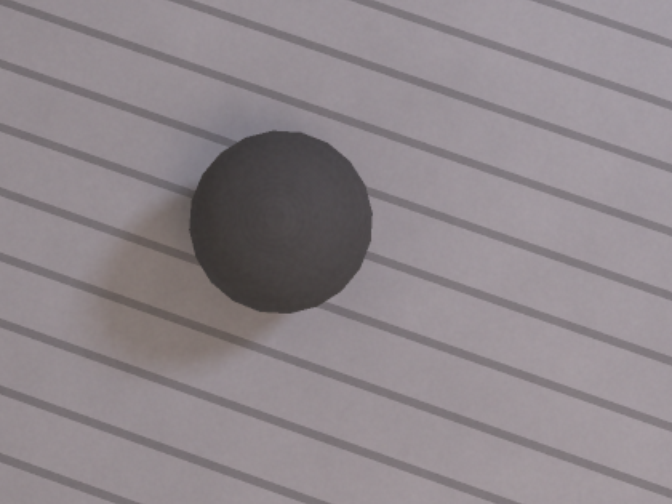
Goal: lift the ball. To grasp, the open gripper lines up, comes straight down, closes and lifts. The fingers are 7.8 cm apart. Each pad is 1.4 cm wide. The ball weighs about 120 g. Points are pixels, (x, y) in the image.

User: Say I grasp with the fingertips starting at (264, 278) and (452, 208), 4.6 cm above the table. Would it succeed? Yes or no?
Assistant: No
